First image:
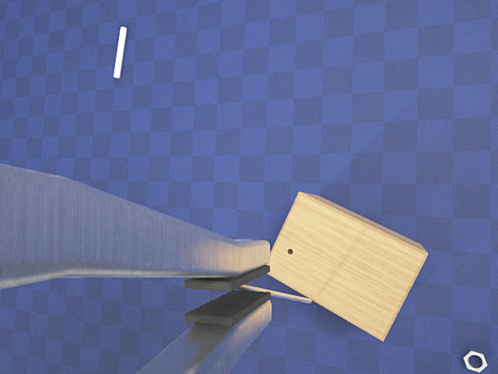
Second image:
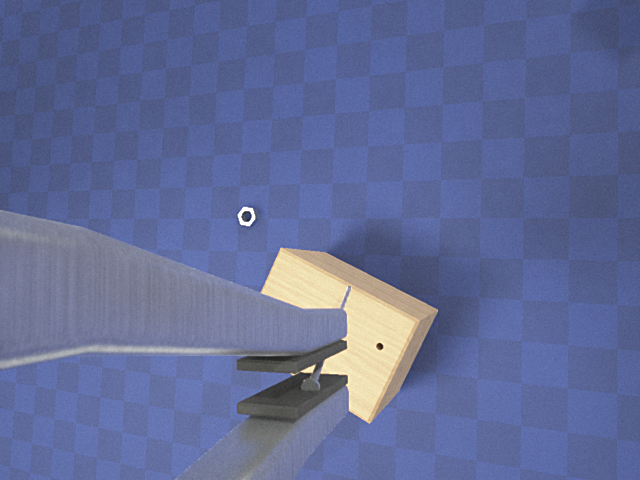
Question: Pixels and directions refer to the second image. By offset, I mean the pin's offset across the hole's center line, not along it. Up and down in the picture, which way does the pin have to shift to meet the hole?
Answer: Down

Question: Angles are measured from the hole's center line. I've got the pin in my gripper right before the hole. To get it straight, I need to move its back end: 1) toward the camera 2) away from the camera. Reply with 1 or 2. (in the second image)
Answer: 2

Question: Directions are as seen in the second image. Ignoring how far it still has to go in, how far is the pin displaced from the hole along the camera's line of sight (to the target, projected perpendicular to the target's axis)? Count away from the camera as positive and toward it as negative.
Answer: +3.2 mm

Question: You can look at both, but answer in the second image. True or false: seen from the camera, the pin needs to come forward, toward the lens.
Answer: True

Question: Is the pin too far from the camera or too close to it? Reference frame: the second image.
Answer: Too far from the camera, by 3.2 mm.

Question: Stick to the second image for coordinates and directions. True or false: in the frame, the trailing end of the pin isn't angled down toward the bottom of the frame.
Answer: False
